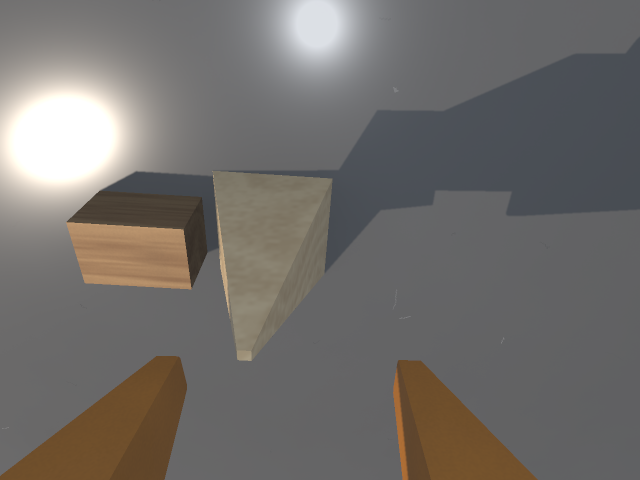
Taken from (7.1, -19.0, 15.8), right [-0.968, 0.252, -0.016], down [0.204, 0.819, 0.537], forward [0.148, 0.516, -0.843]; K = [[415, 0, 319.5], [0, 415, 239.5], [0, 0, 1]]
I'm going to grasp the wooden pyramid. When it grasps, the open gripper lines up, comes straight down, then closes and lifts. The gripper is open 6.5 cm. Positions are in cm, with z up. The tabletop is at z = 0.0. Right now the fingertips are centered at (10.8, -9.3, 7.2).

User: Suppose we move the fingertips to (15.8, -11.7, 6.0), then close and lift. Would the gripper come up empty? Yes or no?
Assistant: Yes

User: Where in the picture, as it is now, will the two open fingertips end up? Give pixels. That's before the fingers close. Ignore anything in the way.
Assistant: (21, 315) and (223, 318)

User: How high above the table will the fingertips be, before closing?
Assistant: 6.0 cm

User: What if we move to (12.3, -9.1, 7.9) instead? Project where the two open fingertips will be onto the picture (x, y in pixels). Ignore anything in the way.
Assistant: (133, 403) and (349, 407)

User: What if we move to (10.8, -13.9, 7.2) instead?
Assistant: (106, 251) and (366, 255)

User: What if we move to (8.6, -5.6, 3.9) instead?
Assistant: (293, 359) and (450, 361)
